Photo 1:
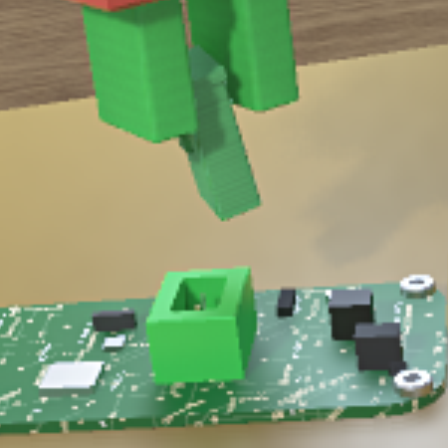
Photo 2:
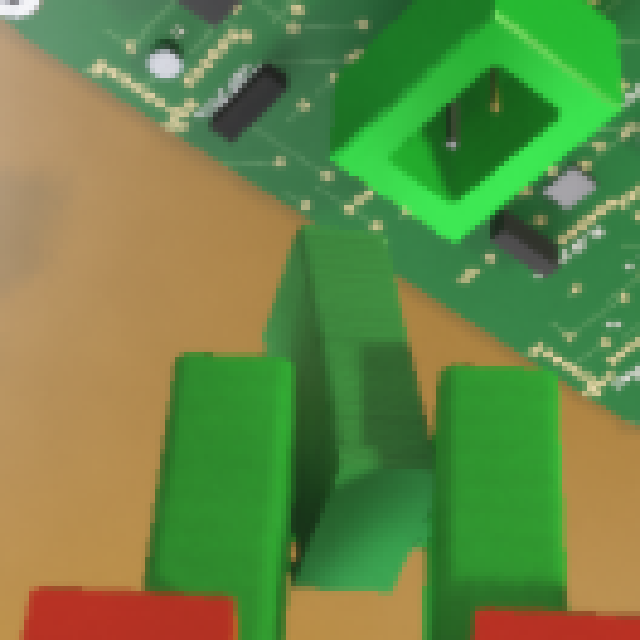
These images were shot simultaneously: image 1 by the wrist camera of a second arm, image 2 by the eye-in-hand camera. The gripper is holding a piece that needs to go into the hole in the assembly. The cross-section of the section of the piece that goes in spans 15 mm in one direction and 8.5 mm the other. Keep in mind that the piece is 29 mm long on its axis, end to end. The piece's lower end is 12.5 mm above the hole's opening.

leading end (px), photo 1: [230, 200]
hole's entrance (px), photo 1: [199, 293]
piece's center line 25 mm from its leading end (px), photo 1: [193, 83]
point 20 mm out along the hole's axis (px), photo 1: [184, 192]
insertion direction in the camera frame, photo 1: [0.13, 0.94, 0.32]
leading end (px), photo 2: [322, 286]
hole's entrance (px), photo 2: [473, 136]
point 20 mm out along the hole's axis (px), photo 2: [474, 291]
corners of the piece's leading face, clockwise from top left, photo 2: [297, 221], [387, 231], [345, 345], [260, 338]
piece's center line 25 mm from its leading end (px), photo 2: [361, 497]
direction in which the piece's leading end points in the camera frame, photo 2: [-0.14, -0.77, 0.62]
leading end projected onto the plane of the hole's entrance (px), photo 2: [328, 193]
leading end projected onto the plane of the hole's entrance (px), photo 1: [238, 260]
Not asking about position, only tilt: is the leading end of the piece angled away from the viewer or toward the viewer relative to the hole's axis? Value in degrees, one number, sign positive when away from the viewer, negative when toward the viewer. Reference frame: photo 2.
0.6
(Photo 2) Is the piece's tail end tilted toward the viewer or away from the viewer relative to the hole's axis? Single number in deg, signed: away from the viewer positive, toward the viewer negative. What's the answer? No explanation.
-0.6
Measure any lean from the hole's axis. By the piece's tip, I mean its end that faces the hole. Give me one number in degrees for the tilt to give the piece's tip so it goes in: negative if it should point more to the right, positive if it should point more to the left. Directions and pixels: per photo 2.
-10.5°
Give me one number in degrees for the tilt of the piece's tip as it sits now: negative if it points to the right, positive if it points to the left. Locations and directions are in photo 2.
+10.5°
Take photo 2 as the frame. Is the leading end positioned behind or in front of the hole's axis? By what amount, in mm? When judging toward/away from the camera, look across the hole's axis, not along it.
behind, 7.7 mm
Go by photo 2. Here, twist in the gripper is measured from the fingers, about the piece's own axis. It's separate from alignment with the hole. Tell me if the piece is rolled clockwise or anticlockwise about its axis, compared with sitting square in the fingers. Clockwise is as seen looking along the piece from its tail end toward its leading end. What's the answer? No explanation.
clockwise
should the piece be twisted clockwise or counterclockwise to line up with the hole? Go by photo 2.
clockwise
